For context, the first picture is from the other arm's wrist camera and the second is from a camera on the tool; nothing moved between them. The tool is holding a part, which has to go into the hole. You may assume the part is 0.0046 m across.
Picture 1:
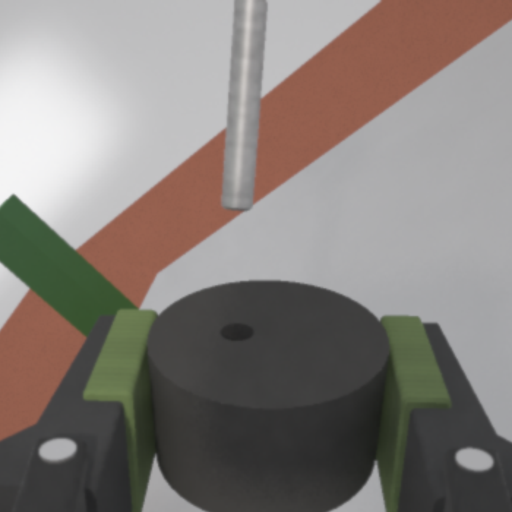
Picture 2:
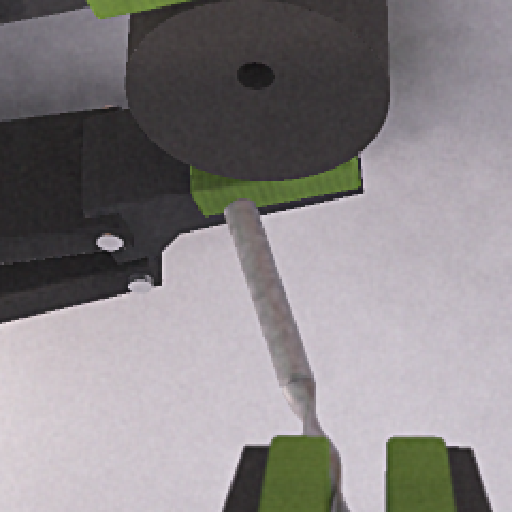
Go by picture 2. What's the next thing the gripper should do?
Swing the part's back end 16.7 degrees left, pivoting on its leading end. Move the part 0.002 m right and 0.001 m to the near side. Then slide it straight in.
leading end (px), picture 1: (236, 209)
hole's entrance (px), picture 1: (237, 332)
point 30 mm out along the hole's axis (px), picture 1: (236, 155)
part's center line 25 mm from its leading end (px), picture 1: (249, 27)
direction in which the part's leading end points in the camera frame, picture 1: [-0.08, 0.96, 0.28]
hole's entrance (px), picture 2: (255, 76)
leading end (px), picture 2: (239, 207)
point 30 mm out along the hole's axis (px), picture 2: (251, 251)
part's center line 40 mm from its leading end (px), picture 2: (322, 459)
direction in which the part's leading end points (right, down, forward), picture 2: [-0.30, -0.89, 0.33]
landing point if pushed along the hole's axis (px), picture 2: (242, 78)
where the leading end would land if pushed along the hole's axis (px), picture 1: (237, 338)
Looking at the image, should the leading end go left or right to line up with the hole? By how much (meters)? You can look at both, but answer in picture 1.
0.000 m
